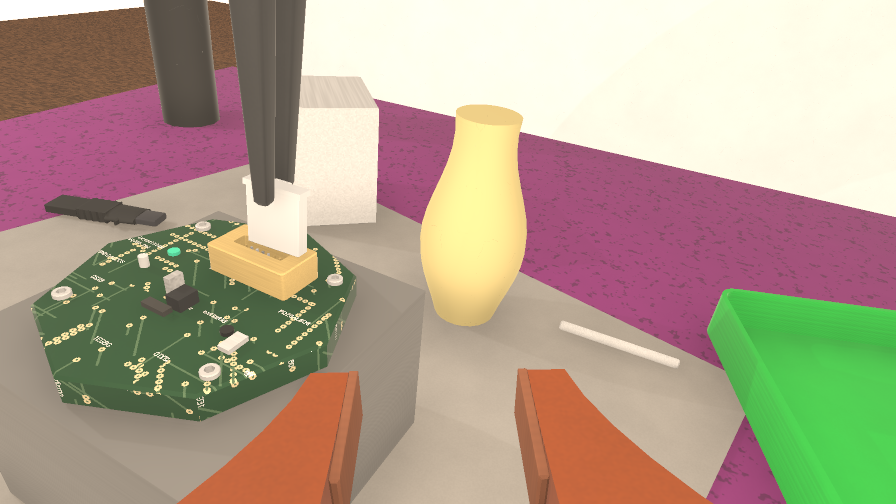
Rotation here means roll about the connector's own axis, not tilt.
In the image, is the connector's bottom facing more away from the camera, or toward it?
Away
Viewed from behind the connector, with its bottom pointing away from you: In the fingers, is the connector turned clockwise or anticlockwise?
Clockwise
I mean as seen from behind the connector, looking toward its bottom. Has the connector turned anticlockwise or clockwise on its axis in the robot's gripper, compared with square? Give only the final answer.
Clockwise
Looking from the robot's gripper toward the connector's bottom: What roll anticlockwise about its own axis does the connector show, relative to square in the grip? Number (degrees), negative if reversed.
-12
